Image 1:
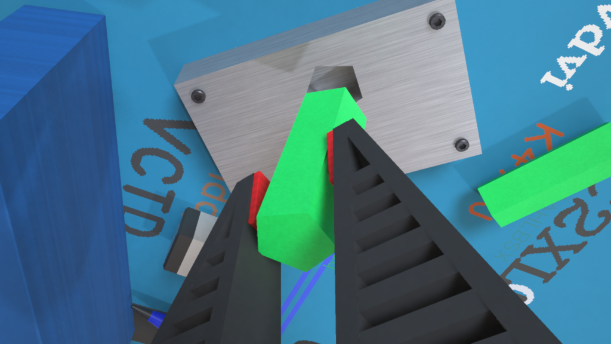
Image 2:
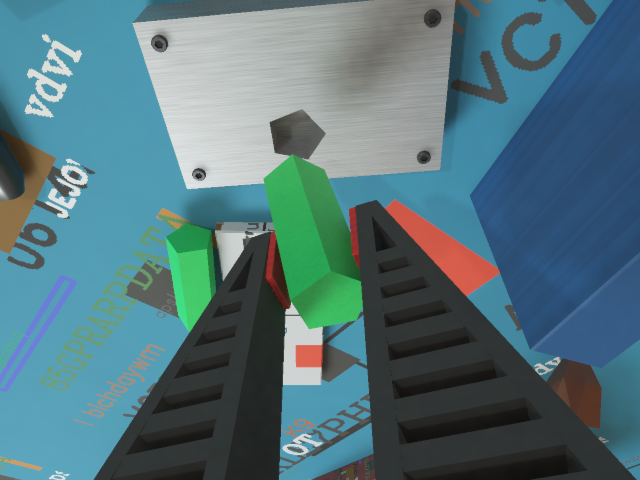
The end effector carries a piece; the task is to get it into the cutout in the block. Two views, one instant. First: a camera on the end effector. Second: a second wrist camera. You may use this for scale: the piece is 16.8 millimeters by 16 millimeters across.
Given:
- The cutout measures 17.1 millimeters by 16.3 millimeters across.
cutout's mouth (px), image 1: (333, 89)
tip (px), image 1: (332, 114)
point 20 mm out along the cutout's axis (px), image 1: (335, 123)
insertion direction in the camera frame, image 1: [0.02, -0.58, 0.82]
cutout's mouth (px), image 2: (296, 136)
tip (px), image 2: (294, 182)
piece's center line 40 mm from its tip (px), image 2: (326, 284)
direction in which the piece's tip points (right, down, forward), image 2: [-0.21, -0.63, 0.75]
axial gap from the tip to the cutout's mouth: 20 mm
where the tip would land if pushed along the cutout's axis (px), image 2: (297, 144)
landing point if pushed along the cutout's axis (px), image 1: (330, 80)

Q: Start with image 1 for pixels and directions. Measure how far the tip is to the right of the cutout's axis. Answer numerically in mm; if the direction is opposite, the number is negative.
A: -1

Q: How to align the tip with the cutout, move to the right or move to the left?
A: right

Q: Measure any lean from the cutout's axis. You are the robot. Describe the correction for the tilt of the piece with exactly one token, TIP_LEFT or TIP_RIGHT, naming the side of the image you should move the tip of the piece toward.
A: TIP_LEFT

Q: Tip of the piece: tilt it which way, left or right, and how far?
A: 11° to the left

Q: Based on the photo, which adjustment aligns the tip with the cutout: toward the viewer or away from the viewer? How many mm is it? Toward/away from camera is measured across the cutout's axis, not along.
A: away, 3 mm

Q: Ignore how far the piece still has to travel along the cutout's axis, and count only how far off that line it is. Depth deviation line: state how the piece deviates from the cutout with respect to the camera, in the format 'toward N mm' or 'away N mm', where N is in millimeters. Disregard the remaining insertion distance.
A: toward 3 mm

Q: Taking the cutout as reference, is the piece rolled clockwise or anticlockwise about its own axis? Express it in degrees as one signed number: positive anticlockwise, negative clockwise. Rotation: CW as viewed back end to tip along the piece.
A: 15

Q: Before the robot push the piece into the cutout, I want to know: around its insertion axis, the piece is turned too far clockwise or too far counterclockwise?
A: Too far counterclockwise

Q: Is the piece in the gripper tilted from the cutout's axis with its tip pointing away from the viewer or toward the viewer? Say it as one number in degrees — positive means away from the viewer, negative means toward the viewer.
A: -4

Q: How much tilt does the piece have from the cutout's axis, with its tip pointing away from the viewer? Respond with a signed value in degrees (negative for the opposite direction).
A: -4

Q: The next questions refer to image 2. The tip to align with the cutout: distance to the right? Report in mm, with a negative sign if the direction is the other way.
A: 0
